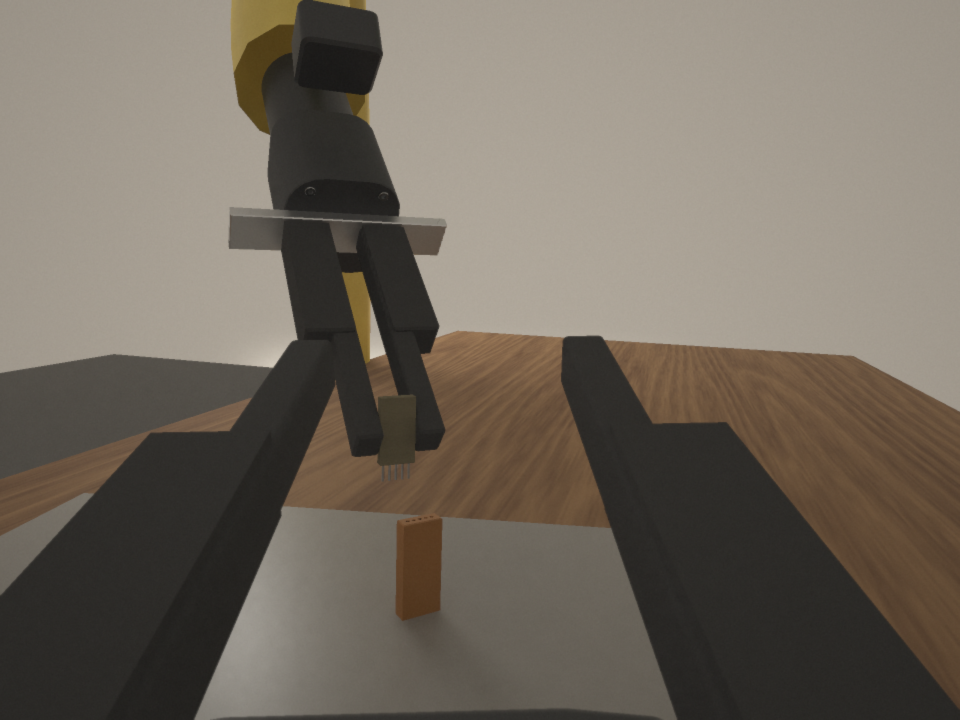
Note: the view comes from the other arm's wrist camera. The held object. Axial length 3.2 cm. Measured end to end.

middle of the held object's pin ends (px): [395, 479]
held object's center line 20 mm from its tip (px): [396, 428]
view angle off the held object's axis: 71 deg
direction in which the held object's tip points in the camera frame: [-0.03, 0.99, 0.15]
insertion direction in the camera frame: [-0.03, 0.99, 0.15]
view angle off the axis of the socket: 68 deg
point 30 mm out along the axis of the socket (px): [421, 443]
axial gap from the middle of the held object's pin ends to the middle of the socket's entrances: 15.8 mm
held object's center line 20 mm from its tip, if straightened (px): [396, 428]
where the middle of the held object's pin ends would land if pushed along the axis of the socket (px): [395, 519]
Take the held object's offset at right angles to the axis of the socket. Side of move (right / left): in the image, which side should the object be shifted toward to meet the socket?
Right
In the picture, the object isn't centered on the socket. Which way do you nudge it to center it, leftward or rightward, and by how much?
Rightward, 9.4 mm
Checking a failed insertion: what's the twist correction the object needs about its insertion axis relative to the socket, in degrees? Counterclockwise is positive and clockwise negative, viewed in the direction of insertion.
7°
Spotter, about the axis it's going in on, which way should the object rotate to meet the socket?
Counterclockwise
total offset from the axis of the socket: 9.4 mm
